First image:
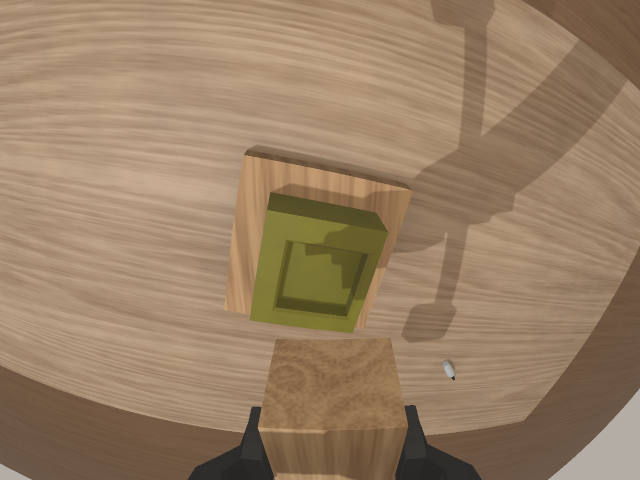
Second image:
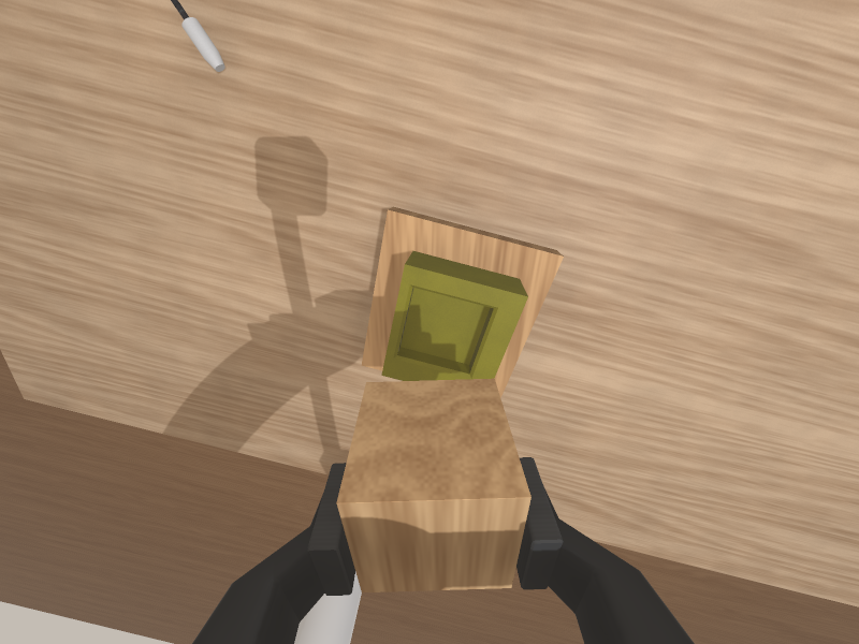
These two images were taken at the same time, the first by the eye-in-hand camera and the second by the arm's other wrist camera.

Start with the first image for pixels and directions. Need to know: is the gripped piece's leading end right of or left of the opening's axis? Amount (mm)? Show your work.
Leading end at [333, 377], opening at [320, 283]
Gap along the axis ≈ 79.9 mm
Pushed straight in, it lands at [319, 284]
Its miss has a component of 0.9 px left
Scale that way ≈ 1.52 px/mm
Offset = 0.9 / 1.52 = 0.6 mm
=> Left, 0.6 mm
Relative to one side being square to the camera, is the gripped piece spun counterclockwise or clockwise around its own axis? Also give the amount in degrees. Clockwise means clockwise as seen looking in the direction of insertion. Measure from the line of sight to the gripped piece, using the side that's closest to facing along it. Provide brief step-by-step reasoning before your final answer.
Across its leading end, its midline runs from [282, 377] to [385, 376]
Square to the camera, that would run from [281, 376] to [385, 376]
So it's rolled about 1° counterclockwise
=> Counterclockwise, 1°
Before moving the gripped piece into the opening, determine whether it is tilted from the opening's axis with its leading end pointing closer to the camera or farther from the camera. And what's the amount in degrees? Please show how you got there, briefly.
Leading end at [333, 377]
30 mm back along its center line: [333, 429]
If it were straight, that would be at [342, 430]
The difference has a component of 2.1 px closer to the camera
At about 1.19 px/mm, that's 2.1 / 1.19 = 1.8 mm
Its rear end leans asin(1.8 / 30) = 3° that way, so its leading end points farther from the camera
=> Farther, 3°
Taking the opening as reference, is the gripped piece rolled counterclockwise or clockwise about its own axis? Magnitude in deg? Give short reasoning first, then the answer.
Across its leading end, its midline runs from [282, 377] to [385, 376]
Matched to the opening, that would run from [282, 368] to [383, 384]
So it's rolled about 15° counterclockwise
=> Counterclockwise, 15°
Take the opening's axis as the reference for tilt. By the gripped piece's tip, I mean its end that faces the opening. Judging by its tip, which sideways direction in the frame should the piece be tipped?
Left
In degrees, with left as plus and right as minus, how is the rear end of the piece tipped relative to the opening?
+6°
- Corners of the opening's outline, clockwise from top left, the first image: [288, 242], [368, 256], [347, 318], [275, 309]
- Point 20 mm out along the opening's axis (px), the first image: [323, 302]
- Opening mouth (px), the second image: [442, 334]
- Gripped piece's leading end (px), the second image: [431, 425]
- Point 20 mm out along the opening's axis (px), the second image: [440, 350]
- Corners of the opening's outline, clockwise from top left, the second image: [412, 288], [494, 309], [469, 375], [396, 356]
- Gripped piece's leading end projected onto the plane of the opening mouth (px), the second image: [443, 334]
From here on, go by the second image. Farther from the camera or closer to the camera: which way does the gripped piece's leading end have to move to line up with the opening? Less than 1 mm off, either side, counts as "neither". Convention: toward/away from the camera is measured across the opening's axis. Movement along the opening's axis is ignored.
neither
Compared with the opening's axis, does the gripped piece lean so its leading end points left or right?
Left
